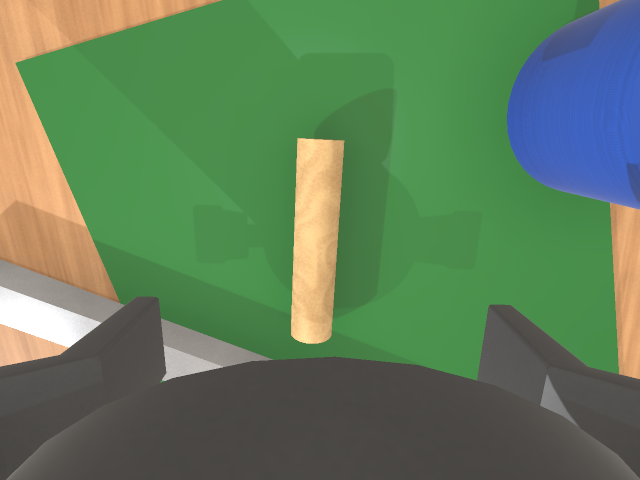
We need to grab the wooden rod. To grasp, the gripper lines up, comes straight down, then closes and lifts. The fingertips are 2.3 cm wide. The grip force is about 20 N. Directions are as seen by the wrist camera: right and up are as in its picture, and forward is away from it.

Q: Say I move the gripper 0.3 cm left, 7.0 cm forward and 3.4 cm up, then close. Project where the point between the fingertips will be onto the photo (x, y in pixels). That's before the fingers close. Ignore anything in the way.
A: (314, 223)

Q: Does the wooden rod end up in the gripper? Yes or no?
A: No

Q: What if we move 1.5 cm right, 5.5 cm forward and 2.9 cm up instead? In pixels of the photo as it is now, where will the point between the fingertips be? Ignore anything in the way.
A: (359, 235)

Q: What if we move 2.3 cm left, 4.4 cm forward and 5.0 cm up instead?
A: (261, 179)

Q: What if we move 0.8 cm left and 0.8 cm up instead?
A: (292, 309)

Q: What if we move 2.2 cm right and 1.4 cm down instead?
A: (405, 394)
